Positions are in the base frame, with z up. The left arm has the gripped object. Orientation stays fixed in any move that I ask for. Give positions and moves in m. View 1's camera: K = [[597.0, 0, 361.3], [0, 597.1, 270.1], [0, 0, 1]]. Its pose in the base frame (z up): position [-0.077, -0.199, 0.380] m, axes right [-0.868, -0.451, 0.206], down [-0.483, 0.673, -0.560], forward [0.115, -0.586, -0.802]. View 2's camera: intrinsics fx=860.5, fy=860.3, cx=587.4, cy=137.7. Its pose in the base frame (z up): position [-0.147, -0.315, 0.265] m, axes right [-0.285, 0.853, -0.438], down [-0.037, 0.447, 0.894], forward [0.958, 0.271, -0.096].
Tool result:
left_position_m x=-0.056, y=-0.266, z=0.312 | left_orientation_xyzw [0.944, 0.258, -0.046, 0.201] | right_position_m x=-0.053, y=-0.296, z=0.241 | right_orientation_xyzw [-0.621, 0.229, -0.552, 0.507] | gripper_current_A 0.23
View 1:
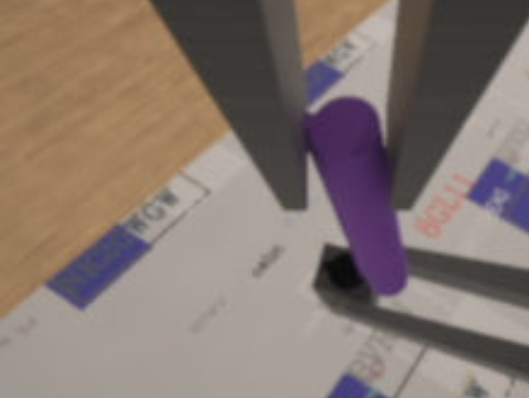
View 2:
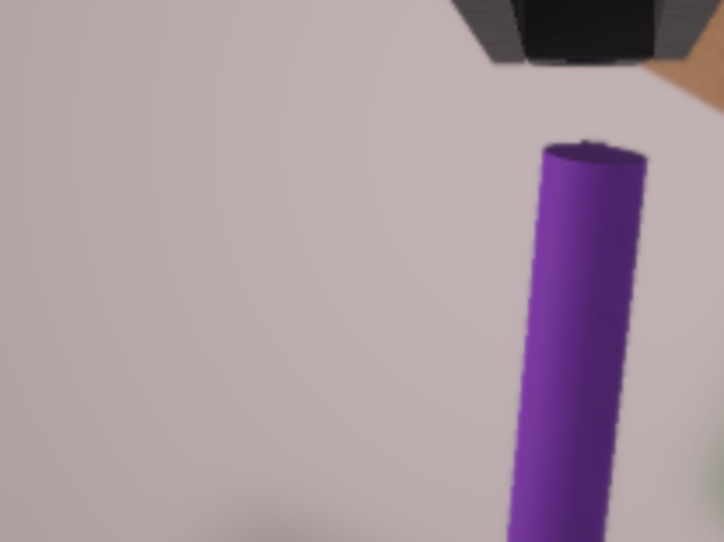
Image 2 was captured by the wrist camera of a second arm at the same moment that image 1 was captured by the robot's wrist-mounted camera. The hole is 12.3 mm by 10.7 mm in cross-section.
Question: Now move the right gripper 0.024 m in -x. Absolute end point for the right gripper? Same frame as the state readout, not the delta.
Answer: x=-0.077, y=-0.296, z=0.241
